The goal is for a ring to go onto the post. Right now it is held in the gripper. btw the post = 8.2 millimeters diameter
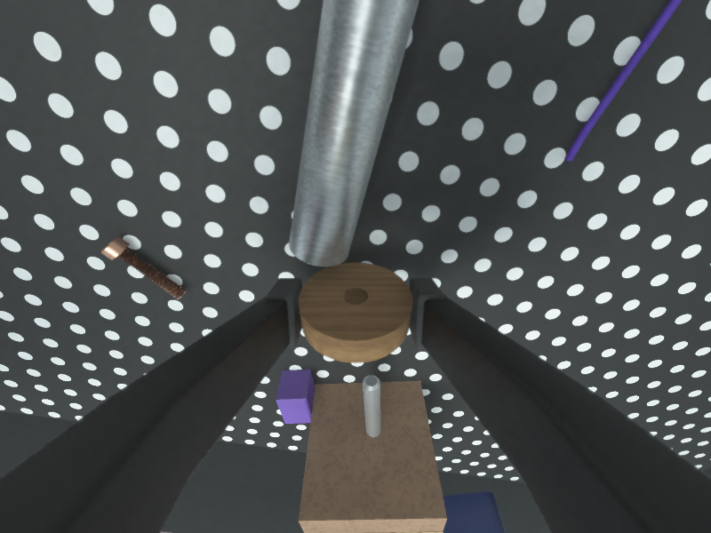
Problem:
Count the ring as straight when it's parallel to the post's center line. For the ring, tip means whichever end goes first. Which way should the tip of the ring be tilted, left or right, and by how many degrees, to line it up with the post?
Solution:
Right, 3 degrees

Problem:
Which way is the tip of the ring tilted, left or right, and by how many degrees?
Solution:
Left, 3 degrees

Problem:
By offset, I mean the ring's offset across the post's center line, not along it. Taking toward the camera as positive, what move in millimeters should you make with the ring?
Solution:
1.3 mm

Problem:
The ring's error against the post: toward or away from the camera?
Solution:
Away

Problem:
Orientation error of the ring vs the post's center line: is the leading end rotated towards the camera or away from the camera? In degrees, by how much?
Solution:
away, 1 deg

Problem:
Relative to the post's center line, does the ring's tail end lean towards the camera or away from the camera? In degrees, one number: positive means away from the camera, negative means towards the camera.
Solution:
-1

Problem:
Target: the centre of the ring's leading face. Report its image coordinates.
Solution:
(355, 317)

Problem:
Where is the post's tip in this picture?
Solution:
(371, 381)

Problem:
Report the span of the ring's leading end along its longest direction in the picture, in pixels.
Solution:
108 px

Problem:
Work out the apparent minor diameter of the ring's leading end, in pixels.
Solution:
80 px

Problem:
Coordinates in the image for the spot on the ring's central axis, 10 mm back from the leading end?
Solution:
(355, 299)

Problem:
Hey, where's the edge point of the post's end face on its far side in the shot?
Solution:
(370, 375)

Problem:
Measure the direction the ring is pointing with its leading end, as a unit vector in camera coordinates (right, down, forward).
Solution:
[0.00, 0.81, 0.59]

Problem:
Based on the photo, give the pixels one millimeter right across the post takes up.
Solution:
2.1

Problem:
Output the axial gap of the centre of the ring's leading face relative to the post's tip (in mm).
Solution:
40.6 mm

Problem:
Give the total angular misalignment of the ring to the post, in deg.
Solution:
3 deg
